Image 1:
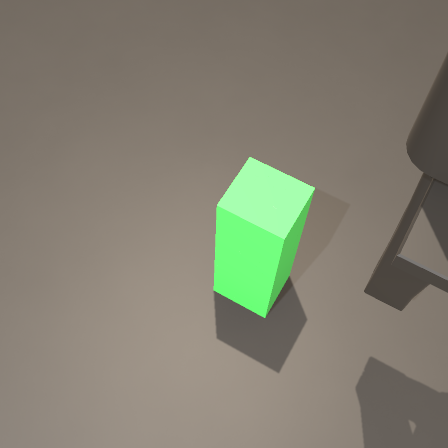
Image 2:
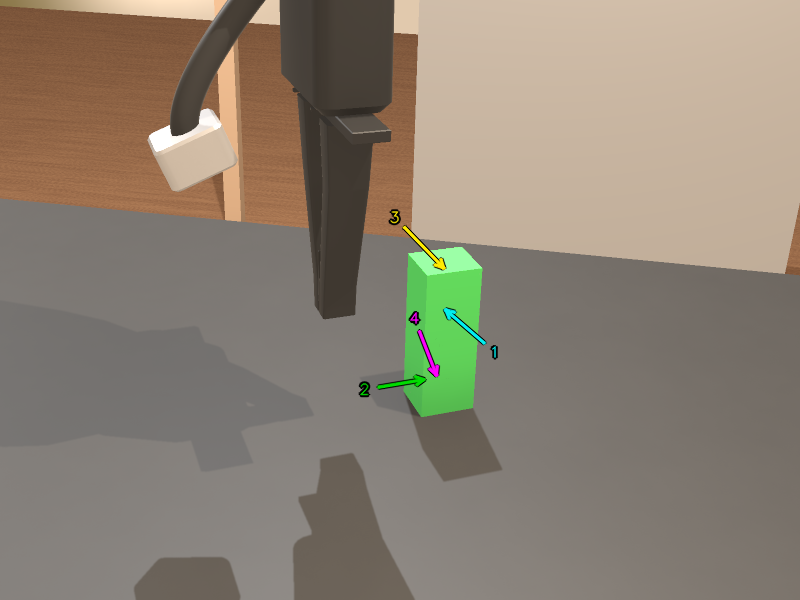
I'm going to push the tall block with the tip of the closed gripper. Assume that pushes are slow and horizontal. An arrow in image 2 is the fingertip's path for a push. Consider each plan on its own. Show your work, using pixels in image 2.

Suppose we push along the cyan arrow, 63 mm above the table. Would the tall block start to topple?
Center of mass: [441, 332]
Path: [484, 342] to [445, 310]
The push is 63 mm up, and the edge of the base is 16 mm past the center of mass.
Tipping takes table friction over about 0.3, and most tables have more.
Answer: Yes

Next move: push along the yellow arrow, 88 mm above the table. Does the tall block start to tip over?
Center of mass: [441, 332]
Path: [404, 227] to [443, 267]
The push is 88 mm up, and the edge of the base is 15 mm past the center of mass.
Tipping takes table friction over about 0.2, and most tables have more.
Answer: Yes.
